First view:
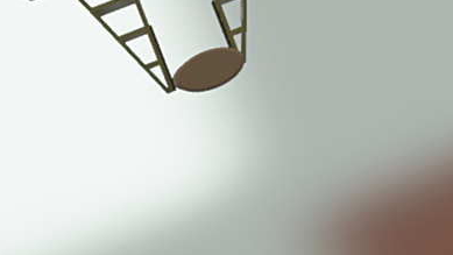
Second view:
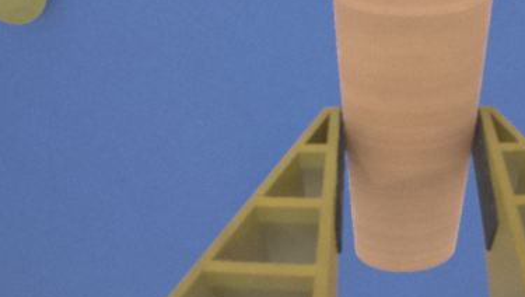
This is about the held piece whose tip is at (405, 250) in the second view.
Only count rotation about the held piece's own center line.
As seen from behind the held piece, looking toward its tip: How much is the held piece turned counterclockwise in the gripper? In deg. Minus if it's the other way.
0

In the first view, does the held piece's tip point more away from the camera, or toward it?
toward
